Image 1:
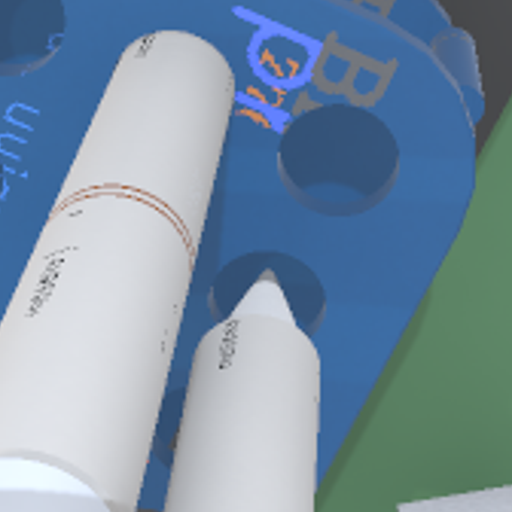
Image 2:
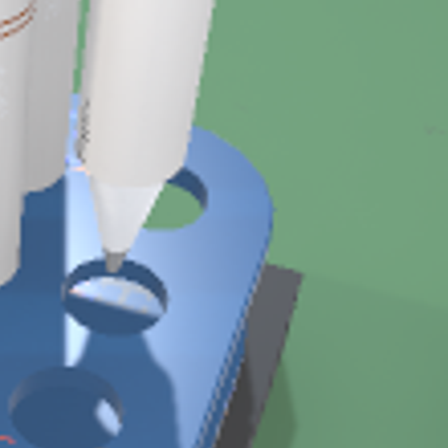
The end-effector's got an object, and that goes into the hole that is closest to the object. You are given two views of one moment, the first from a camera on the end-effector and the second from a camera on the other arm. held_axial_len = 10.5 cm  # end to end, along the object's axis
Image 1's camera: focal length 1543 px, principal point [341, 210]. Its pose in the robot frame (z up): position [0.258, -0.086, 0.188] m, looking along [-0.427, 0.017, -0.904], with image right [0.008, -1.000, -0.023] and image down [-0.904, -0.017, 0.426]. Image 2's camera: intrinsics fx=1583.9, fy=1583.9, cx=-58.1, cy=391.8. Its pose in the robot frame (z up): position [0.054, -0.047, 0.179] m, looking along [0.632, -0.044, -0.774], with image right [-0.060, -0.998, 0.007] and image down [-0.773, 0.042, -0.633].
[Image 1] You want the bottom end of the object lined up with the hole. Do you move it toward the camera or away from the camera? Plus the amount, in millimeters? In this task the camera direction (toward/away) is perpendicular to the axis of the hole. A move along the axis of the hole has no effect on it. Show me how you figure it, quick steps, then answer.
Image 1: leading end at [268, 274], hole at [267, 303]
Image 2: leading end at [112, 269], hole at [114, 296]
Let g be the gap along the axis, d the offset away from image 1's camera, and s the offset to the right in image 1
s ≈ -0.3 mm
In image 1 it looks -3.0 mm out along the axis: 0.48 g + 0.87 d = -3.0
In image 2 it looks 3.0 mm out along the axis: 0.68 g - 0.73 d + 0.07 s = 3.0
Solving: g = 0.5 mm, d = -3.7 mm
=> Away, 3.7 mm
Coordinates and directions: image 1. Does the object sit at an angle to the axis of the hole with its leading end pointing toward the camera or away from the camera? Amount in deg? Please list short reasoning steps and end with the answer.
Leading end at [268, 274]
30 mm back along its center line: [248, 435]
If it were straight, that would be at [245, 432]
The difference has a component of 2.5 px away from the camera
At about 9.52 px/mm, that's 2.5 / 9.52 = 0.3 mm
Its back end leans asin(0.3 / 30) = 1° that way, so its leading end points toward the camera
=> Toward, 1°
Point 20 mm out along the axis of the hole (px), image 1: [253, 403]
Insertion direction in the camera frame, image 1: [0.02, -0.43, 0.90]
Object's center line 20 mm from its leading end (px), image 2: [130, 143]
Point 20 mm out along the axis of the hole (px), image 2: [131, 169]
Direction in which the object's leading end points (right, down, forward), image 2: [-0.02, 0.63, 0.78]
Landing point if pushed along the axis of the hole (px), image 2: [111, 272]
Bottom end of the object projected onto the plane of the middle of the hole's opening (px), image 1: [268, 272]
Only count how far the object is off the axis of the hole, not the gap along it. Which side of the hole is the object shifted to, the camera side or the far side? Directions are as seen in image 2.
The far side, 3.7 mm.
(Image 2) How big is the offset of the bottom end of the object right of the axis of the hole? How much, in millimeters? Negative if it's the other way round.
-0.7
